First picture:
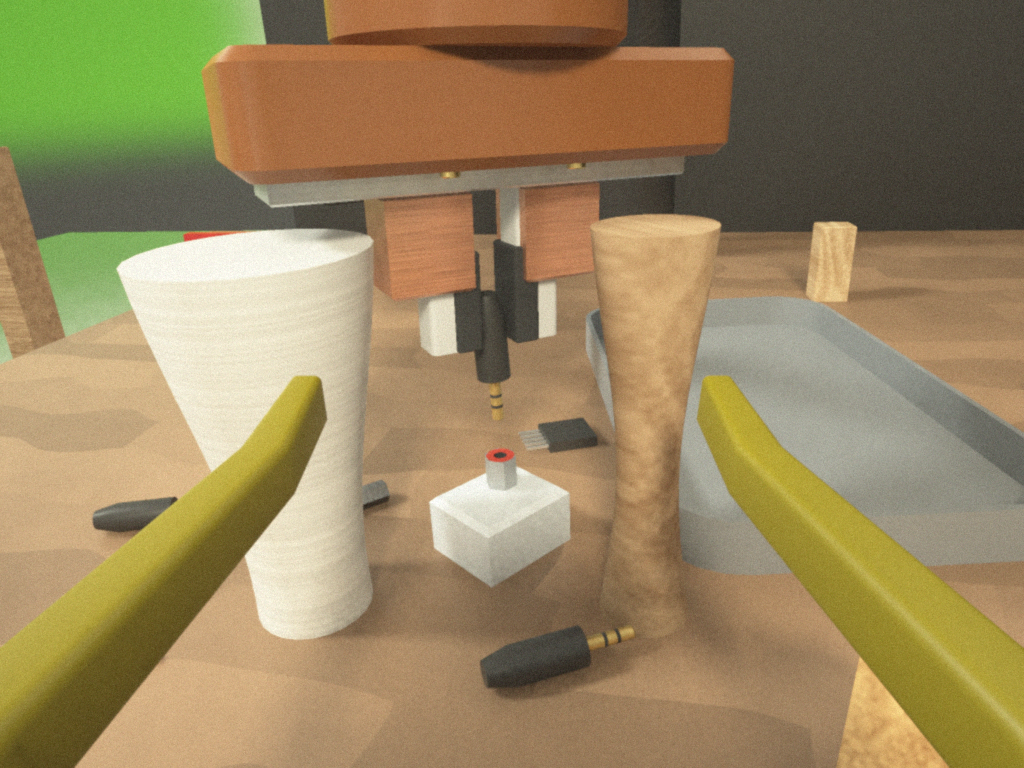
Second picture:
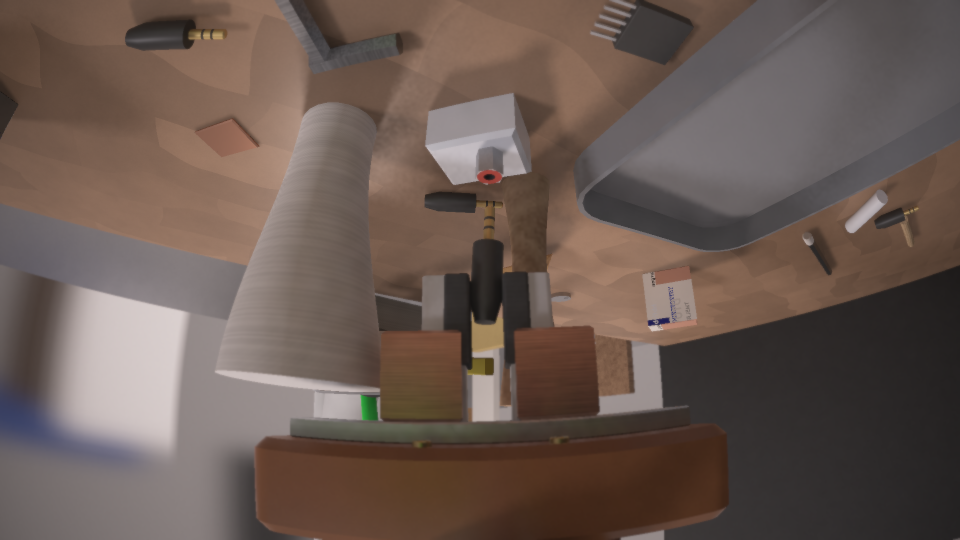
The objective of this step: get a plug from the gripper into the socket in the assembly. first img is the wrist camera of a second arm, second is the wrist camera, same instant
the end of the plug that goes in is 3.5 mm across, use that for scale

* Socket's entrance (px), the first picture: (500, 455)
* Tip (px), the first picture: (498, 418)
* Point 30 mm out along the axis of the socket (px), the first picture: (494, 365)
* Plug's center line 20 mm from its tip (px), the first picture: (492, 357)
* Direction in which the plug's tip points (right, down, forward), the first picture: [0.09, 0.92, 0.39]
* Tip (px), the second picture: (490, 207)
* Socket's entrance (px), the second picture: (489, 177)
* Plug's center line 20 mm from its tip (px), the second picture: (487, 262)
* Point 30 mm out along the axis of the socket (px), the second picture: (489, 255)
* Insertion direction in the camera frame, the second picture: [0.00, -0.94, 0.33]
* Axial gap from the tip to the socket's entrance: 12.4 mm
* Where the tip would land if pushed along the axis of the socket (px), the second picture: (489, 176)
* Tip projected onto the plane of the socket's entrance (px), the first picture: (500, 455)
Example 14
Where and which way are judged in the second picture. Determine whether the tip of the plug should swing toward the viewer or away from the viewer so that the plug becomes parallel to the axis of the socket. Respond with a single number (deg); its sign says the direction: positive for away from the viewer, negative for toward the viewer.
0
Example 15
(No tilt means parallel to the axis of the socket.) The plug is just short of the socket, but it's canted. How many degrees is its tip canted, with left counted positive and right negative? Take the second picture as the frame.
-2°
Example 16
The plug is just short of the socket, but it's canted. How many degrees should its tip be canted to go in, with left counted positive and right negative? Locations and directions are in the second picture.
+2°
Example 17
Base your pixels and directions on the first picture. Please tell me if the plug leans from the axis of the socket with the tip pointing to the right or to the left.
Right
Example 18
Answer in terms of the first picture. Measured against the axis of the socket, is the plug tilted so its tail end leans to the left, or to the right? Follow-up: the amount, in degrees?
Left, 2 degrees
